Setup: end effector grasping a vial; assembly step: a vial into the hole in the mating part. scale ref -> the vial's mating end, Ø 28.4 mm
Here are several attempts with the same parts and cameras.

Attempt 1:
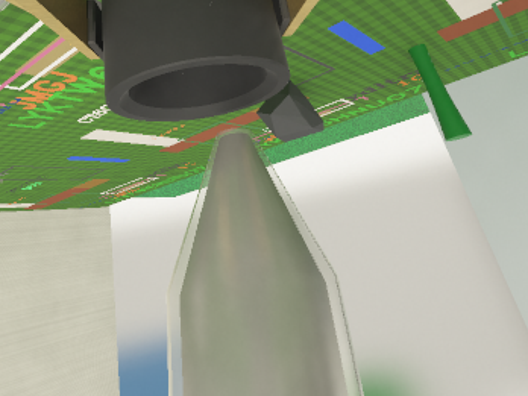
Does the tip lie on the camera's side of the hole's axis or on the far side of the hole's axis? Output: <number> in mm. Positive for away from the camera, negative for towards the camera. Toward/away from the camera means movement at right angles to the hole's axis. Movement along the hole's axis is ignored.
-1.9
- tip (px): (234, 134)
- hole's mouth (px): (200, 95)
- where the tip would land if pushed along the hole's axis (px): (226, 88)
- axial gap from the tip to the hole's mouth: 9.6 mm

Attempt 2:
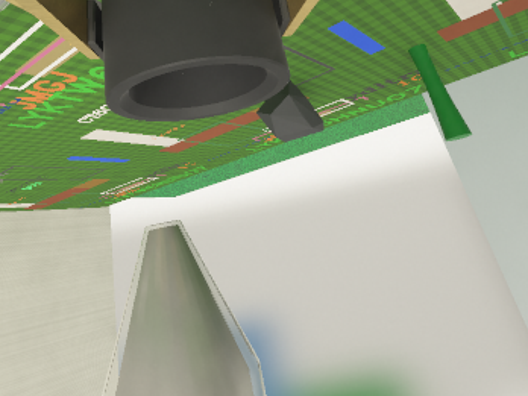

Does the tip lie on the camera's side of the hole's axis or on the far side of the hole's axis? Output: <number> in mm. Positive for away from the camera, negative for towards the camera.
8.3
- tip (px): (162, 223)
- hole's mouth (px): (200, 95)
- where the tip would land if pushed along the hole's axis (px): (152, 113)
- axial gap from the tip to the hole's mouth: 23.1 mm

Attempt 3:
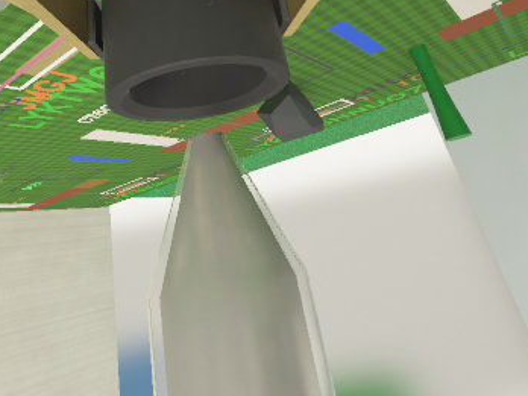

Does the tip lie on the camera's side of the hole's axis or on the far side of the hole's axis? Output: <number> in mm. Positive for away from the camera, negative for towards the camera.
0.0
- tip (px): (206, 136)
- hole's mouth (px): (200, 95)
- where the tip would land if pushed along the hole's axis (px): (200, 95)
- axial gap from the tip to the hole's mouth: 8.8 mm

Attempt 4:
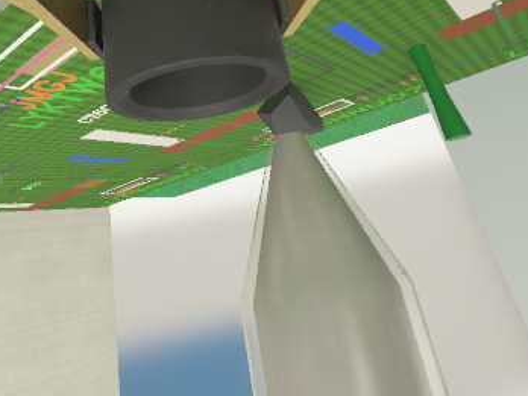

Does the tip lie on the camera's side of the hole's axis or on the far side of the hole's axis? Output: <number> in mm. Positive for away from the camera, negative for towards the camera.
-1.7
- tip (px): (288, 136)
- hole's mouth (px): (200, 95)
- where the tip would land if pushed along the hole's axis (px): (274, 79)
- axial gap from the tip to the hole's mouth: 12.0 mm

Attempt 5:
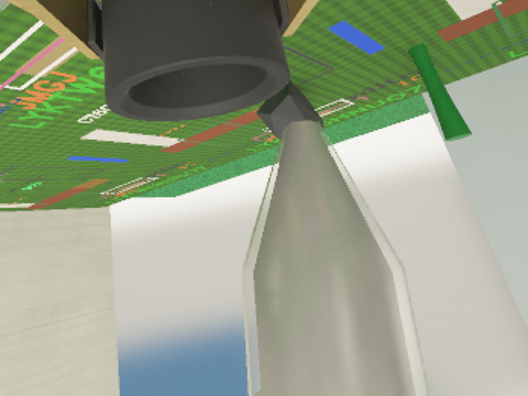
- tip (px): (301, 124)
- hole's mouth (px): (200, 95)
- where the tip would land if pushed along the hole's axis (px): (291, 81)
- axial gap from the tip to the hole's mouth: 9.4 mm
